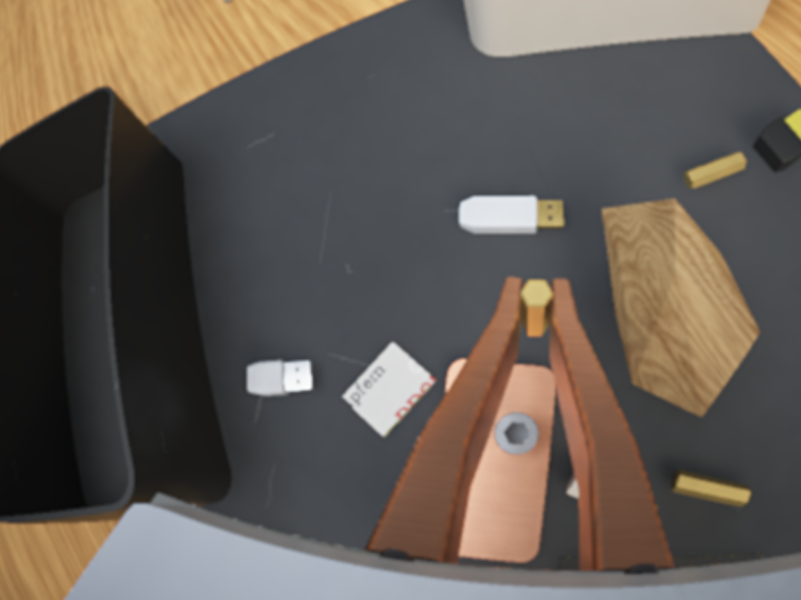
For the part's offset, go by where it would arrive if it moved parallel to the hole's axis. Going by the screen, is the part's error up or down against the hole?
The error is up on the screen.

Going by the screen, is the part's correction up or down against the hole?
The correction is down on the screen.

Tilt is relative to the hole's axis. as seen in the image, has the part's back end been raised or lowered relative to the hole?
it's been raised.

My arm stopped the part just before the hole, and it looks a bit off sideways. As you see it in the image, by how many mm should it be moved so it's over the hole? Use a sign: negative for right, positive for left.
+7 mm

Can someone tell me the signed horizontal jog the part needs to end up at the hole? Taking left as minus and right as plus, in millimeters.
-7 mm
